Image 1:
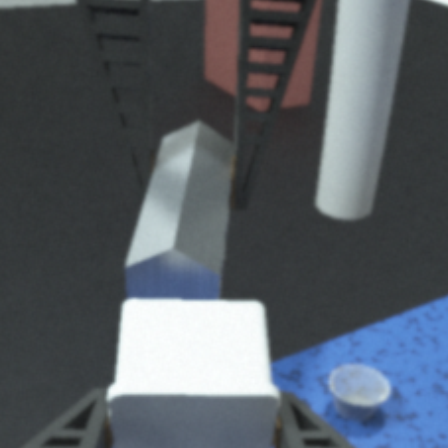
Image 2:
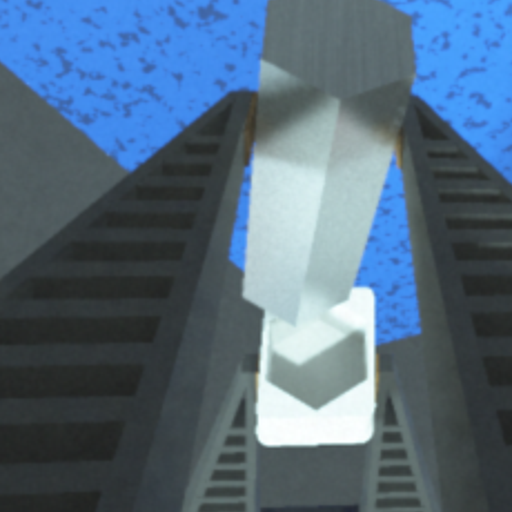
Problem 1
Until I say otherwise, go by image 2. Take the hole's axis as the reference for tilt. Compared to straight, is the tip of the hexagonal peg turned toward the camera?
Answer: Yes

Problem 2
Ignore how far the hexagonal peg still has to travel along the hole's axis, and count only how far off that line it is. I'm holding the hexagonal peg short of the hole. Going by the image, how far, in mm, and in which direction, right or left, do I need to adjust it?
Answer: 6 mm, right

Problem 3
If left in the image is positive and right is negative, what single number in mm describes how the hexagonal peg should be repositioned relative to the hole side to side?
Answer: -6 mm

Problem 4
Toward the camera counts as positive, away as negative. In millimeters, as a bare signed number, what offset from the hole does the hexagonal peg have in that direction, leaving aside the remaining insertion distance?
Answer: -12

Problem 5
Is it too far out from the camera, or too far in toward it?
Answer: Too far out from the camera, 12 mm.

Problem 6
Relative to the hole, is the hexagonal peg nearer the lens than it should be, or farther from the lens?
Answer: Farther

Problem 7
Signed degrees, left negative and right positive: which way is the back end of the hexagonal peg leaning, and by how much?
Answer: +5.8°
